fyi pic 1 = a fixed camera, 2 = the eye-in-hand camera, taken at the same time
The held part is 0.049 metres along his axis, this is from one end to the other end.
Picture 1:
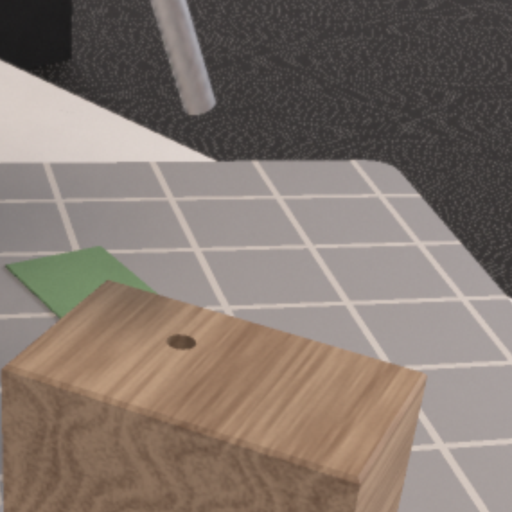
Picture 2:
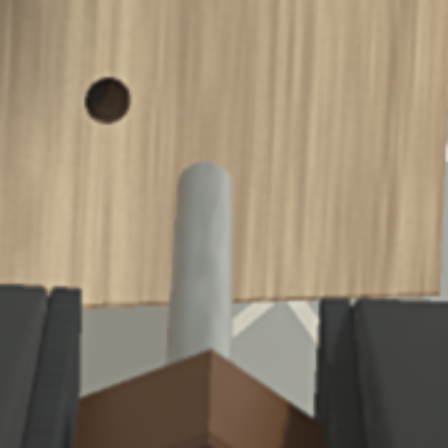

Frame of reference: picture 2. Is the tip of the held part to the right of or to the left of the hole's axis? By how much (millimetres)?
0 mm
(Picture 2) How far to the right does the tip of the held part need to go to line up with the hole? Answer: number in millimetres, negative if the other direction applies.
0
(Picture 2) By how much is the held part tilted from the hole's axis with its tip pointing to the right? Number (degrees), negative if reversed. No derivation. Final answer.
15.6
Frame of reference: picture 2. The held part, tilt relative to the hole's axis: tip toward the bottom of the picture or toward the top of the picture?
up
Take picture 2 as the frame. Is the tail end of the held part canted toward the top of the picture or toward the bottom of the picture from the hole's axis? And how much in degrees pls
down, 14.8 degrees
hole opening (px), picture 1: (181, 342)
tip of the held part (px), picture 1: (200, 106)
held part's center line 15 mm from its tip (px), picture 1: (172, 14)
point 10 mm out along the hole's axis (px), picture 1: (185, 290)
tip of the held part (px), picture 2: (205, 187)
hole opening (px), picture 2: (107, 100)
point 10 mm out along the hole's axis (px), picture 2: (127, 118)
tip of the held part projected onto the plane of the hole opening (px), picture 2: (107, 101)
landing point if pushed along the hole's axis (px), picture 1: (180, 342)
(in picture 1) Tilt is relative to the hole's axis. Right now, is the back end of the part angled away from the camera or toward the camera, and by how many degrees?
Toward the camera, 9.1 degrees
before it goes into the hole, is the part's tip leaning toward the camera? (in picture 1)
no
